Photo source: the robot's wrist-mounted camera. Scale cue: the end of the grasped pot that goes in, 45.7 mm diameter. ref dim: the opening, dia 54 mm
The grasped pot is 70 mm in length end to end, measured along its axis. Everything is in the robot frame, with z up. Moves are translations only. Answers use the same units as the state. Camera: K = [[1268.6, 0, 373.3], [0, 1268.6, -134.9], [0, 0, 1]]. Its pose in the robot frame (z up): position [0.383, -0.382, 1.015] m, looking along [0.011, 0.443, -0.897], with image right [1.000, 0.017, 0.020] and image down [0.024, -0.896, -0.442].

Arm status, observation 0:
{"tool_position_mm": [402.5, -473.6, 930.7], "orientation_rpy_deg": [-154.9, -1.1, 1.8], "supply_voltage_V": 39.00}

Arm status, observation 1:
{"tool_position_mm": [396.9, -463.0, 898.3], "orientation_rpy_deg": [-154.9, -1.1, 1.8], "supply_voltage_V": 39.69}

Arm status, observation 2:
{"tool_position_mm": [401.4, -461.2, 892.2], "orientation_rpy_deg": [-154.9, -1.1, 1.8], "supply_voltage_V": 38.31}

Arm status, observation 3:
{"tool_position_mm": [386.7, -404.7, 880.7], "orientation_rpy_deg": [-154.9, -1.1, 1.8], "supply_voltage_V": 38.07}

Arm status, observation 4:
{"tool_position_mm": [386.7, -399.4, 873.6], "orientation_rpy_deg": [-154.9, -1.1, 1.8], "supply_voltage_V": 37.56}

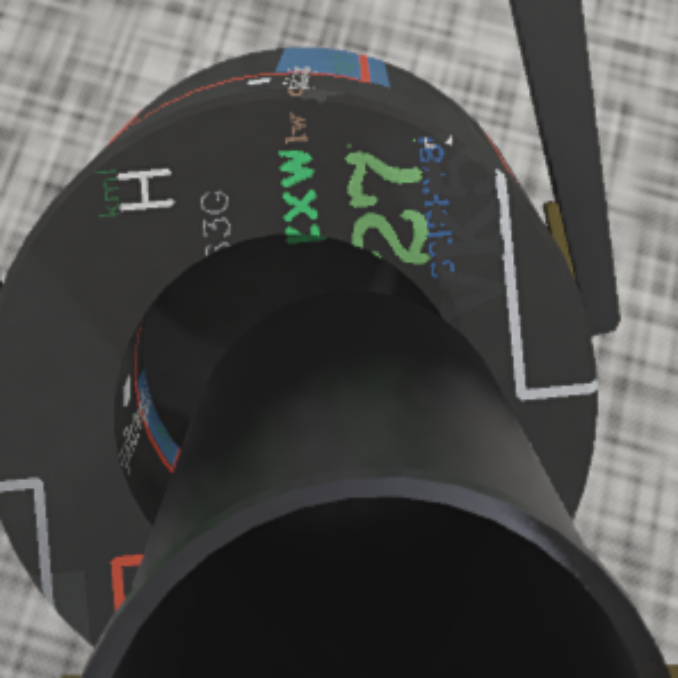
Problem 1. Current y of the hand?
-399.4 mm
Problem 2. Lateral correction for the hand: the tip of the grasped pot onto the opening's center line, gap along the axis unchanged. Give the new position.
[377.8, -399.7, 873.6]
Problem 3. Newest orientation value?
[-154.9, -1.1, 1.8]
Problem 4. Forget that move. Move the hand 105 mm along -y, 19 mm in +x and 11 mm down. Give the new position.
[405.7, -504.4, 862.6]
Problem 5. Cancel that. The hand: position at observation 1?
[396.9, -463.0, 898.3]
